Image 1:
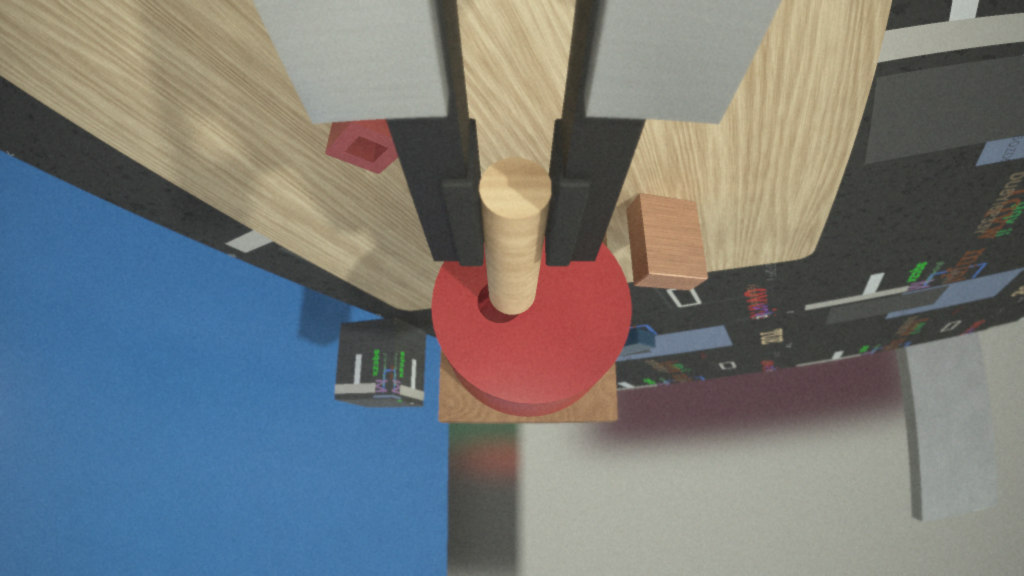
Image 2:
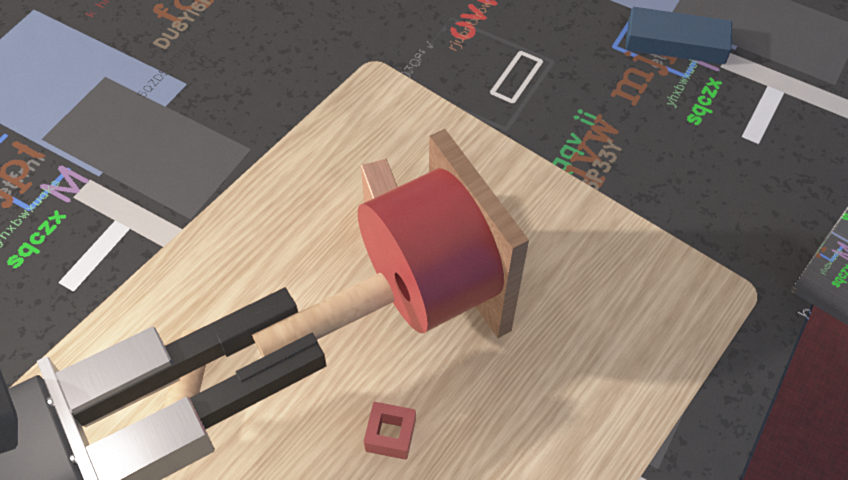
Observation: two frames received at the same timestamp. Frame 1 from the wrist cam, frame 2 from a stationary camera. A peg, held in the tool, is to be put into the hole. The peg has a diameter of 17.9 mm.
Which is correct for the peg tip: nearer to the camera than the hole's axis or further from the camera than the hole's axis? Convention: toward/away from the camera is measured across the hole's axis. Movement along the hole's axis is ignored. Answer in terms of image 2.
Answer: Further

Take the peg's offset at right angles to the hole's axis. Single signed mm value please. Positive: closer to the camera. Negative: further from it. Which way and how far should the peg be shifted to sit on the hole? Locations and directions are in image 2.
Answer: 3.1
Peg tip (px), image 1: [512, 292]
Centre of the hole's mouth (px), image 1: [500, 301]
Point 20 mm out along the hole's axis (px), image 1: [499, 283]
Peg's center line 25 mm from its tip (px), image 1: [513, 267]
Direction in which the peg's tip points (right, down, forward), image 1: [-0.01, 0.35, 0.94]
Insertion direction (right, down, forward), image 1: [-0.01, 0.35, 0.94]
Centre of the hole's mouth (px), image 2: [402, 286]
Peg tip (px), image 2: [386, 287]
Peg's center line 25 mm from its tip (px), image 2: [346, 307]
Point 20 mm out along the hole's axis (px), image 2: [370, 302]
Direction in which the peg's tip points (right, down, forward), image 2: [0.87, -0.42, 0.27]
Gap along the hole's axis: 7.4 mm
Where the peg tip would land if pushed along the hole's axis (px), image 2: [398, 281]
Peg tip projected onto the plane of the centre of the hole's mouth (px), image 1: [512, 298]

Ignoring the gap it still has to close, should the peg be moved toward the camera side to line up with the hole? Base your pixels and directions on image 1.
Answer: Yes
